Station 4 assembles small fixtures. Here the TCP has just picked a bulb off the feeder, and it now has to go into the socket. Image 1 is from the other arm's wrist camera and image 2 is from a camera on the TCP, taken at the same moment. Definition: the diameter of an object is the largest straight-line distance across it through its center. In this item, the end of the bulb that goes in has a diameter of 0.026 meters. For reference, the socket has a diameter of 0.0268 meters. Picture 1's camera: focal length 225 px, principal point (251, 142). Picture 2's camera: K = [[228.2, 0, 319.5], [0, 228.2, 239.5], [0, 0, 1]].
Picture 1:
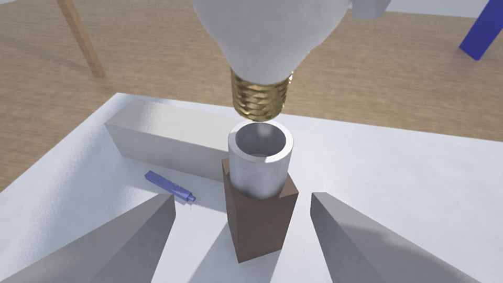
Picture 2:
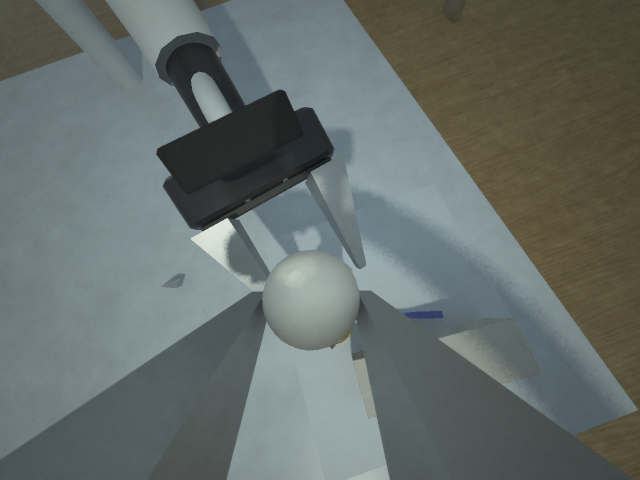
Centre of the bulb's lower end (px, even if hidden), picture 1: (258, 102)
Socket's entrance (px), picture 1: (260, 138)
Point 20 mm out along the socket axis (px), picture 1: (263, 106)
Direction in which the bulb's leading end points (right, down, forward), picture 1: [-0.03, 0.49, 0.87]
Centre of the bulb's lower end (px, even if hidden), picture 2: (334, 324)
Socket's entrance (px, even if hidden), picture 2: (327, 316)
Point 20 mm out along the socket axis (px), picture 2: (325, 315)
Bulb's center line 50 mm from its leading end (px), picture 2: (314, 300)
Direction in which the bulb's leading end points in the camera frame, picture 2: [0.25, 0.54, 0.80]
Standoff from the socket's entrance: 17 mm
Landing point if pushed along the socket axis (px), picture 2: (335, 324)
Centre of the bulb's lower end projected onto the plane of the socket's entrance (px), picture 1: (256, 128)
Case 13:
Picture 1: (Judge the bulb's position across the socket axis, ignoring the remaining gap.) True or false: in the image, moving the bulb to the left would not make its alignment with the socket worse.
False
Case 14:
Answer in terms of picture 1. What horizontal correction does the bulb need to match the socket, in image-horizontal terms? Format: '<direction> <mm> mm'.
right 2 mm
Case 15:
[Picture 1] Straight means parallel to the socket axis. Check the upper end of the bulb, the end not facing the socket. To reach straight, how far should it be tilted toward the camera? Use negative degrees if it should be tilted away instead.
-17°
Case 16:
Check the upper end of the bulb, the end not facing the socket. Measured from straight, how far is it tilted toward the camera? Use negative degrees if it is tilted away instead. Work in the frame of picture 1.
17°
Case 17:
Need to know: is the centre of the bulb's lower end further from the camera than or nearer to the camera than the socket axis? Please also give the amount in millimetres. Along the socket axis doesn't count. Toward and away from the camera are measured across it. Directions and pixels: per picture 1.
Further, 8 mm
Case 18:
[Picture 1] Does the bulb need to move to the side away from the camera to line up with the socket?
No
